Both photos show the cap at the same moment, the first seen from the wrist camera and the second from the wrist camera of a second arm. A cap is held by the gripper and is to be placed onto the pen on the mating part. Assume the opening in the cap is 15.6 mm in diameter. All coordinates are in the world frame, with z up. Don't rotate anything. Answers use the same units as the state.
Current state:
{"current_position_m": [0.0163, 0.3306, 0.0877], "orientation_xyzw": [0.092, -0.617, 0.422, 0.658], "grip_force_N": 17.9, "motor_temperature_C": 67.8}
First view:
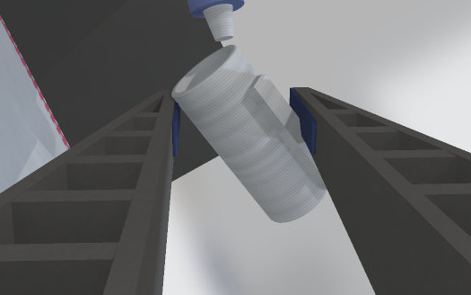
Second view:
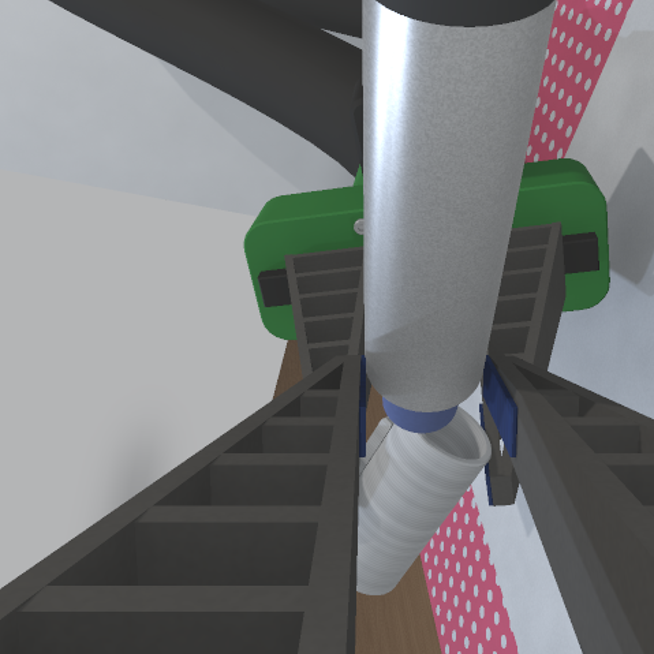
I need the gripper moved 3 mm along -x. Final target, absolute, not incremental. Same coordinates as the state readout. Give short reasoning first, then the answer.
Now at [0.0163, 0.3306, 0.0877]
Move by [-0.0030, 0.0000, 0.0000]
x: 0.0163 - 0.0030 = 0.0133
y: 0.3306 + 0.0000 = 0.3306
z: 0.0877 + 0.0000 = 0.0877
Answer: [0.0133, 0.3306, 0.0877]
